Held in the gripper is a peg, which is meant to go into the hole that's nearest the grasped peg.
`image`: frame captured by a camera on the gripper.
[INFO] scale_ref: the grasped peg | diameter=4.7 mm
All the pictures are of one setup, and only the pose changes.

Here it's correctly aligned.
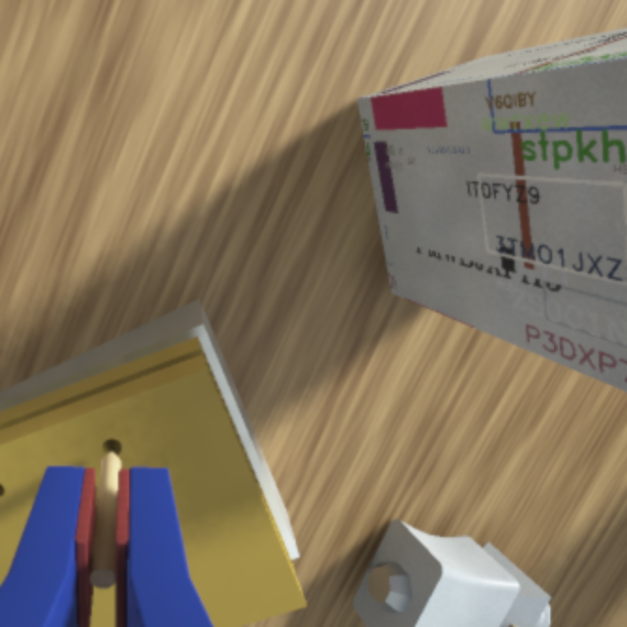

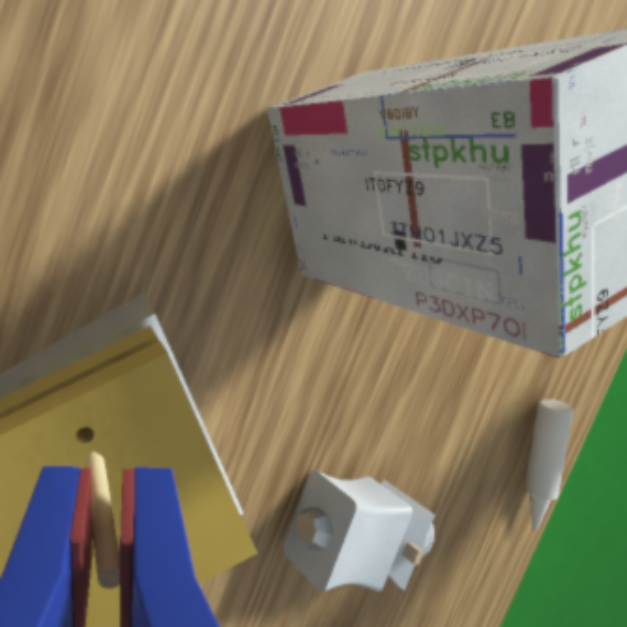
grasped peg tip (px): [93, 455]
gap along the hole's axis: 13 mm
